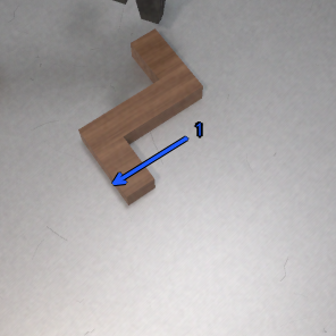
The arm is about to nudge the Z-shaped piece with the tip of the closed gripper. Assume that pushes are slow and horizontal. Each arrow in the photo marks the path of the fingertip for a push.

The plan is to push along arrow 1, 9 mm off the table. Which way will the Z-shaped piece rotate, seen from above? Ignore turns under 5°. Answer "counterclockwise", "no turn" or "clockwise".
clockwise
